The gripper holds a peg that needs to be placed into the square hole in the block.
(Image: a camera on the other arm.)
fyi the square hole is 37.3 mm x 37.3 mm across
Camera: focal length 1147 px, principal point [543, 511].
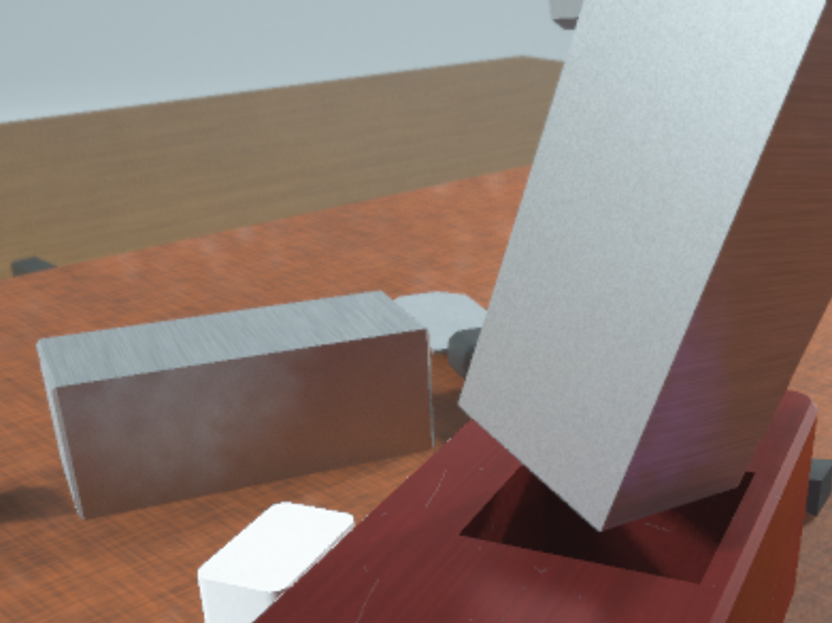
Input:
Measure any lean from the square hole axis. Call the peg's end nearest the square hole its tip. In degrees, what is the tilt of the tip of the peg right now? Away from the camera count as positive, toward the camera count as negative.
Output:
+5°

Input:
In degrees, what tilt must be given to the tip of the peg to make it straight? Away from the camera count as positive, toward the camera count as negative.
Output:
-5°

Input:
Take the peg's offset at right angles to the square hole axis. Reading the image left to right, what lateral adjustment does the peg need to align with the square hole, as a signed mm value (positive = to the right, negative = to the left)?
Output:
+3 mm

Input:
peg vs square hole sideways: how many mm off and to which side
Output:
3 mm, left

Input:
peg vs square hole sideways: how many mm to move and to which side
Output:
3 mm, right

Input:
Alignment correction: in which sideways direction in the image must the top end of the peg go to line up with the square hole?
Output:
Left

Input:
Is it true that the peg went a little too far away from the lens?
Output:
Yes

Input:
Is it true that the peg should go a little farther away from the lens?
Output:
No

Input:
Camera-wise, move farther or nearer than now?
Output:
Nearer

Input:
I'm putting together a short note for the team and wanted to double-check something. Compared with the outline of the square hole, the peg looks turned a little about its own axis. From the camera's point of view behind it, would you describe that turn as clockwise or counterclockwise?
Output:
Clockwise
